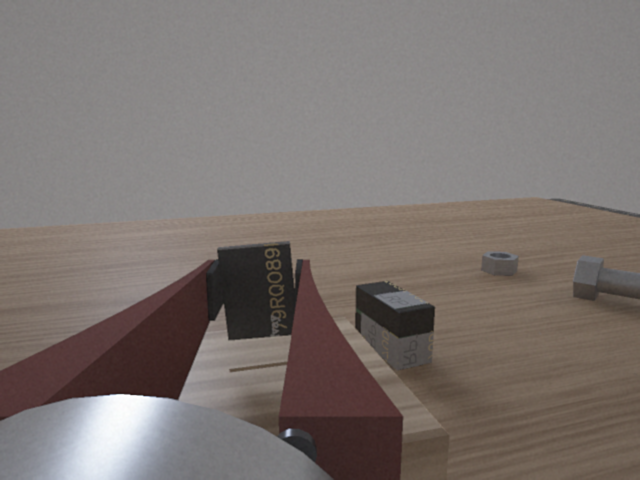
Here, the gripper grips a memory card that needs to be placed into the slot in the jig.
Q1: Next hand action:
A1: Swing the memory card's upper end 5 degrees right and 4 degrees closer to the camera, pivoting on its lower end. Roll it 16 degrees counterclockwise, as seen from its upper end. Then guide it straight in.
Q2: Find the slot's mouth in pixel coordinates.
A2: [265, 366]
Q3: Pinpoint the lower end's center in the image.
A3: [263, 336]
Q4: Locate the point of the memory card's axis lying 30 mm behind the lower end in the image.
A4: [254, 250]
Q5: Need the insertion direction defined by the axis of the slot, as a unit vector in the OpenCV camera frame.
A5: [0.00, 0.97, 0.24]
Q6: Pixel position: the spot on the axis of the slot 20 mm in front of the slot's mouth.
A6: [263, 311]
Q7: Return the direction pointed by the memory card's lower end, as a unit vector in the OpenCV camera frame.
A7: [0.09, 0.98, 0.18]
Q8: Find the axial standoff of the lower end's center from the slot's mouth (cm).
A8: 1.08 cm
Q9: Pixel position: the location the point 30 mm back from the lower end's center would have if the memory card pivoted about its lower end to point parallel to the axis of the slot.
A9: [261, 251]
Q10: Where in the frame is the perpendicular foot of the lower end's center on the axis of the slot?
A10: [264, 336]
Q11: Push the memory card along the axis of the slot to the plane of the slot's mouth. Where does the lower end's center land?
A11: [264, 366]
